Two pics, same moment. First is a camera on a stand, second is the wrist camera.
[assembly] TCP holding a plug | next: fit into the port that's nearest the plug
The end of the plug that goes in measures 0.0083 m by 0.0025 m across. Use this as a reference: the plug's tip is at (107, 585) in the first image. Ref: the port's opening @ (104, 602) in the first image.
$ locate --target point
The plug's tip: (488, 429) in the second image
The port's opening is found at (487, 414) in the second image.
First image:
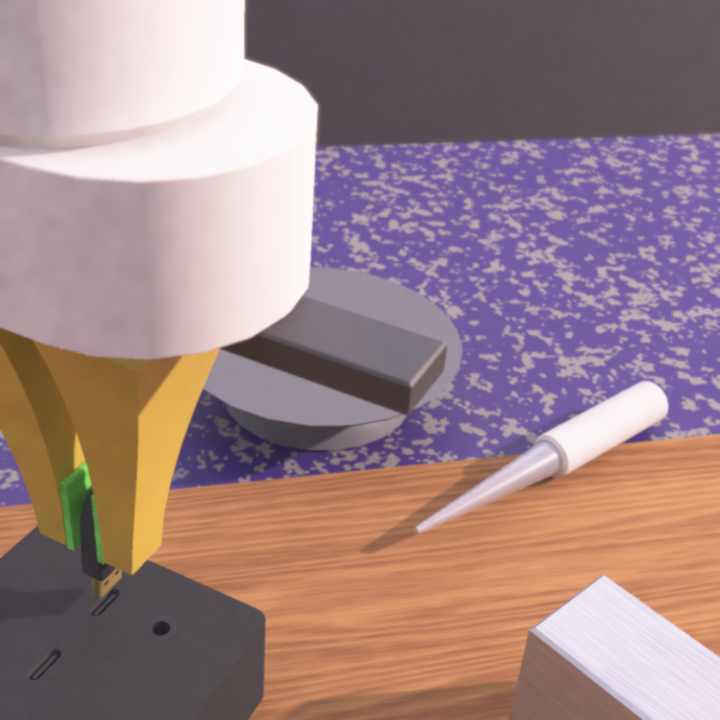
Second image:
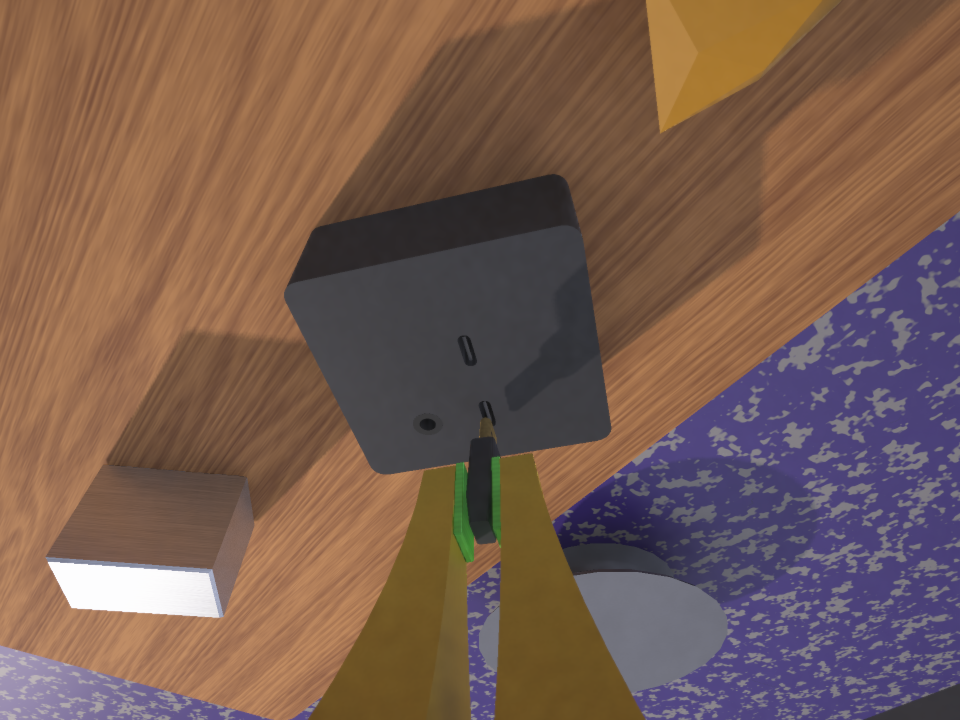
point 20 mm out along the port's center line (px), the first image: (98, 534)
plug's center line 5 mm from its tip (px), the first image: (106, 569)
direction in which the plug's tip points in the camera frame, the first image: [-0.12, 0.81, 0.58]
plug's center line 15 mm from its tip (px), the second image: (485, 480)
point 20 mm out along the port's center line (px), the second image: (488, 479)
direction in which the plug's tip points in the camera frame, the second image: [0.05, -0.64, 0.77]
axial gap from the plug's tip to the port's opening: 4 mm
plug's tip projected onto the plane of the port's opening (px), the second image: (488, 417)
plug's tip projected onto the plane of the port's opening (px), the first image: (108, 598)

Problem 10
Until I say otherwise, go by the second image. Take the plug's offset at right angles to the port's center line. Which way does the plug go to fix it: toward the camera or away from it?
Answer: Toward the camera, 1 mm.

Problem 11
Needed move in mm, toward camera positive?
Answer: 1 mm

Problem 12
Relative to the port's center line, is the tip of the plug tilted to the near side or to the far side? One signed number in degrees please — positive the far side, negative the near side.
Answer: -1

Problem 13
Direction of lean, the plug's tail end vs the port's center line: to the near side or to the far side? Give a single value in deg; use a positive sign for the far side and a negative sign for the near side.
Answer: 1

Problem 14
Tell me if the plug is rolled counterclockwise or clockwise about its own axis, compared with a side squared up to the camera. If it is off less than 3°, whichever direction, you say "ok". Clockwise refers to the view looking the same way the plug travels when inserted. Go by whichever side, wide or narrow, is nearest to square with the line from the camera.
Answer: counterclockwise
